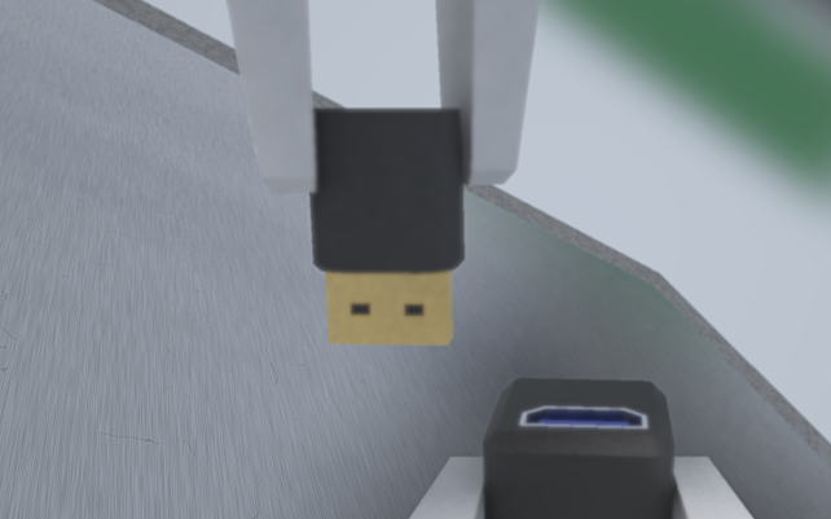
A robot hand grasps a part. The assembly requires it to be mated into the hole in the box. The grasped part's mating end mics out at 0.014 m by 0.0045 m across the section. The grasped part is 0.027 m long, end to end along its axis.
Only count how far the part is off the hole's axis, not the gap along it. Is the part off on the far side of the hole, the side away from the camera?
No
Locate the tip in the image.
(393, 339)
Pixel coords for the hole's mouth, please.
(584, 417)
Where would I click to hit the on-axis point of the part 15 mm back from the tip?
(388, 214)
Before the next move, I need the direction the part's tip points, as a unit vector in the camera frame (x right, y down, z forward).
[0.00, 0.99, 0.17]
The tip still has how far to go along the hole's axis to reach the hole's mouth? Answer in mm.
11.3 mm
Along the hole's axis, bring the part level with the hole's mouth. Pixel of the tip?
(396, 430)
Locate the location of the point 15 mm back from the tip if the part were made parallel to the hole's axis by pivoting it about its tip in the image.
(388, 214)
